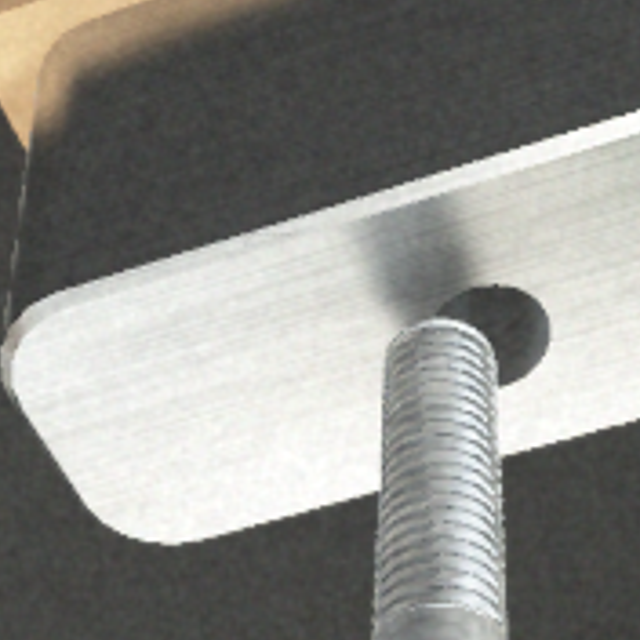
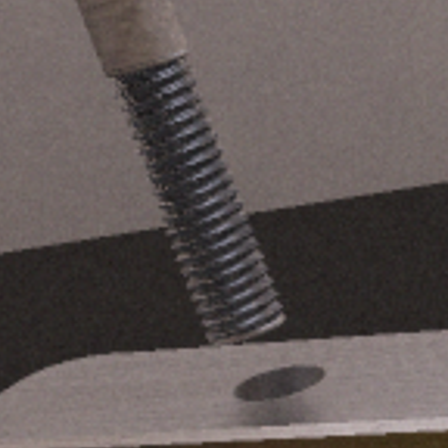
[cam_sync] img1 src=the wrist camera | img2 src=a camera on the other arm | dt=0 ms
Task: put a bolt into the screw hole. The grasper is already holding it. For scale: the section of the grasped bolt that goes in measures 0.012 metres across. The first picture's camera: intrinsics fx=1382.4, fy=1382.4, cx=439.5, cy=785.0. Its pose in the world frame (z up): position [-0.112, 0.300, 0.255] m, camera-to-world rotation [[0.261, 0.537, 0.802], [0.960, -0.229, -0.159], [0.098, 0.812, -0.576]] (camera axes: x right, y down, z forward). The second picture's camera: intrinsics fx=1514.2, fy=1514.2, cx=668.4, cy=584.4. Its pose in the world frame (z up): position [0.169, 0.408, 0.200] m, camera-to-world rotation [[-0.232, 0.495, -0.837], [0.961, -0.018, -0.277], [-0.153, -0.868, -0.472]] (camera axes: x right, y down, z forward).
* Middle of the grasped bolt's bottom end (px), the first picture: (440, 364)
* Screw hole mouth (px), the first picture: (488, 339)
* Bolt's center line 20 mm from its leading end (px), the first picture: (440, 498)
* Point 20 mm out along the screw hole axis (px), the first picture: (512, 465)
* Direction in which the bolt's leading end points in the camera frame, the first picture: [0.00, -0.82, 0.58]
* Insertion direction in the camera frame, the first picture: [-0.10, -0.81, 0.58]
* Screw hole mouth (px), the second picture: (279, 382)
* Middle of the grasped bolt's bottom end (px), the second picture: (247, 331)
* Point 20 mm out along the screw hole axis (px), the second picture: (240, 249)
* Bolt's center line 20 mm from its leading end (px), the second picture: (197, 197)
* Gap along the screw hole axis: 6.8 mm
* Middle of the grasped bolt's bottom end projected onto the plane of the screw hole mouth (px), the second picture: (260, 374)
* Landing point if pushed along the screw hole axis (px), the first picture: (433, 323)

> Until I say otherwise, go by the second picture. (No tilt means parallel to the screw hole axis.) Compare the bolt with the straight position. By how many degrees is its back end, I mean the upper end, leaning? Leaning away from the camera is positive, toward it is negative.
+4°

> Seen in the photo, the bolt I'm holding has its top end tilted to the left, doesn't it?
Yes

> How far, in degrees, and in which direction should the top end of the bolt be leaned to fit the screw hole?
4° to the right

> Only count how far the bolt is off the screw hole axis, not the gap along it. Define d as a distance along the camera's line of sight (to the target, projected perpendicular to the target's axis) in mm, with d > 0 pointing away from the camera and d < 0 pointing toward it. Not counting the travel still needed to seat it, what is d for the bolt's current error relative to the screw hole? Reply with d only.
6.1
